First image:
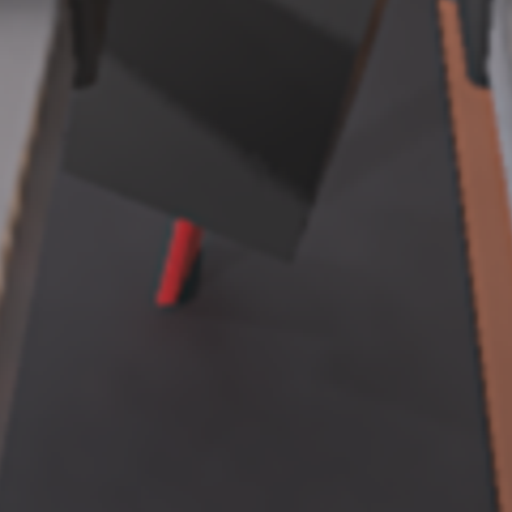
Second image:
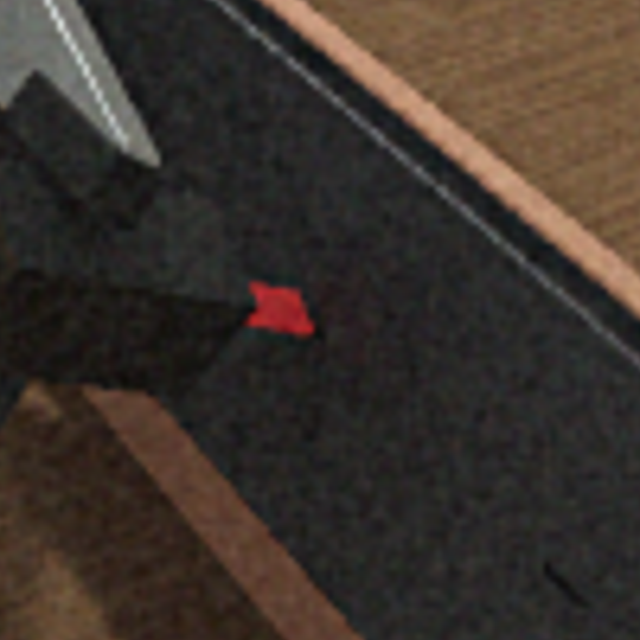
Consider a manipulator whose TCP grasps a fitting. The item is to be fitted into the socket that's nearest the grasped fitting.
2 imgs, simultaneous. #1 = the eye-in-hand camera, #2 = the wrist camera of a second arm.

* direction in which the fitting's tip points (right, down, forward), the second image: [0.81, 0.14, 0.56]

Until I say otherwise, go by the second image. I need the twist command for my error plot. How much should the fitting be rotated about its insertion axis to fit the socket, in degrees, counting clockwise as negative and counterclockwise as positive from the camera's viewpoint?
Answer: 17°
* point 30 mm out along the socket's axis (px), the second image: (140, 275)

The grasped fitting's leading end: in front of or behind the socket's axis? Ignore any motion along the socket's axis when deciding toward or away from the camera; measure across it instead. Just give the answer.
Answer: behind

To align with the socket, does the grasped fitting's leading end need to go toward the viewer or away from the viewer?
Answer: toward
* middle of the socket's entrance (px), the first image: (190, 264)
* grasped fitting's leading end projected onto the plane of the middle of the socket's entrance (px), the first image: (180, 276)
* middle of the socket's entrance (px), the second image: (308, 326)
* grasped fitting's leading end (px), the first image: (180, 271)
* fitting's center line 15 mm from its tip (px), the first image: (212, 148)
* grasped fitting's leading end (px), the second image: (303, 315)
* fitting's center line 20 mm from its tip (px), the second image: (179, 295)

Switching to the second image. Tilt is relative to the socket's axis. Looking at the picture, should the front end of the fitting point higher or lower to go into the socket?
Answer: lower

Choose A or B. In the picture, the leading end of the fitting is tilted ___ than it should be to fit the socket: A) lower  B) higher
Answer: B
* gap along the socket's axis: 0.5 mm
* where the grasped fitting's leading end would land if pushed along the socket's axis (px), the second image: (306, 316)

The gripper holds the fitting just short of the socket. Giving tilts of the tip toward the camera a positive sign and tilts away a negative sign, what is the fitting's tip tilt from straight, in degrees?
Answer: +6°

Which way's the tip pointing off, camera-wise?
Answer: Toward the camera.

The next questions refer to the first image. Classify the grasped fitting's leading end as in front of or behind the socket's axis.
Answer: in front
